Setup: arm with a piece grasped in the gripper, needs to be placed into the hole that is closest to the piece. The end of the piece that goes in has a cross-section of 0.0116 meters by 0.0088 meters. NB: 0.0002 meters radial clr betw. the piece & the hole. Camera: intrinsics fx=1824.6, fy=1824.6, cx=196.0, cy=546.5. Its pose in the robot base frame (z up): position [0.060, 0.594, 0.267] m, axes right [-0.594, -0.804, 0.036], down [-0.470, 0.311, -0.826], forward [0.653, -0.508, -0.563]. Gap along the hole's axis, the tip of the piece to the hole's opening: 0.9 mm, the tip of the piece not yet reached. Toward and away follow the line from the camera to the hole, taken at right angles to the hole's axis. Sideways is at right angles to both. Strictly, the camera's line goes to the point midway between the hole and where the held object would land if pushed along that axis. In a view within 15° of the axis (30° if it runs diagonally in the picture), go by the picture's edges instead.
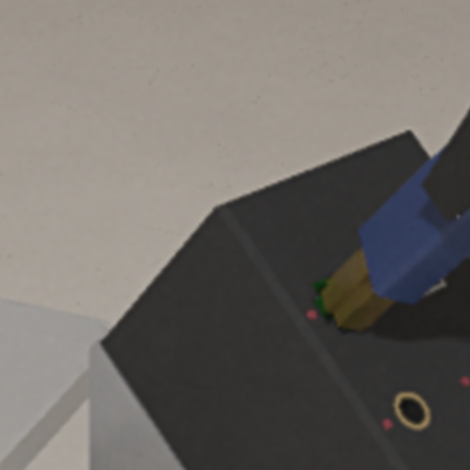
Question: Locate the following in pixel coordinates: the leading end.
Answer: (343, 306)
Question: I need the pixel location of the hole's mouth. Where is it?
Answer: (337, 302)
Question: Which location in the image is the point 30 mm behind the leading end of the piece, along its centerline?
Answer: (431, 224)
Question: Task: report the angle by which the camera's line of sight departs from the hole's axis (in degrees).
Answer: 47°
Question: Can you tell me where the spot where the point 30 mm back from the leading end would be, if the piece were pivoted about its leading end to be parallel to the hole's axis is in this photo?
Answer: (423, 229)
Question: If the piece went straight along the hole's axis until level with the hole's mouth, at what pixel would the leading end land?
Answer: (341, 308)
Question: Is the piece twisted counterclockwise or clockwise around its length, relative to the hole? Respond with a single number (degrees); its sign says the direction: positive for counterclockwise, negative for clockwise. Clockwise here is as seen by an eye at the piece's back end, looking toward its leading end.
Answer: -29
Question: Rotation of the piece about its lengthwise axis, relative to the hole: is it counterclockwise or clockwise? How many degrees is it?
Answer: clockwise, 29°
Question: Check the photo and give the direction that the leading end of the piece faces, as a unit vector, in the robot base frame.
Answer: [0.57, 0.20, -0.80]
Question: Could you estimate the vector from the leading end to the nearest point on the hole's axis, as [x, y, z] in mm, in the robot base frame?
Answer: [1.2, 0.1, 0.9]
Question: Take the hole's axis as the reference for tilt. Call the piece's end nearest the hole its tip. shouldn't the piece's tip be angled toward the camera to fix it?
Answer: no
